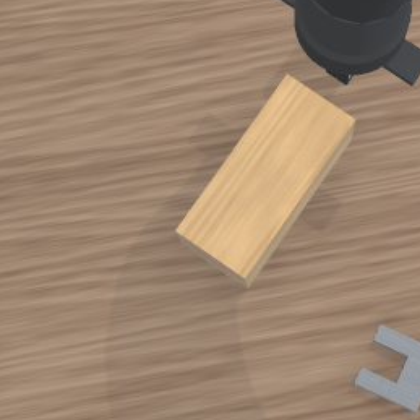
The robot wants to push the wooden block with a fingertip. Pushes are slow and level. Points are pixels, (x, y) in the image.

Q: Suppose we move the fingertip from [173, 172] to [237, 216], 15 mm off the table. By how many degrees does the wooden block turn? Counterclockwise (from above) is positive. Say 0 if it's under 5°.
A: 25
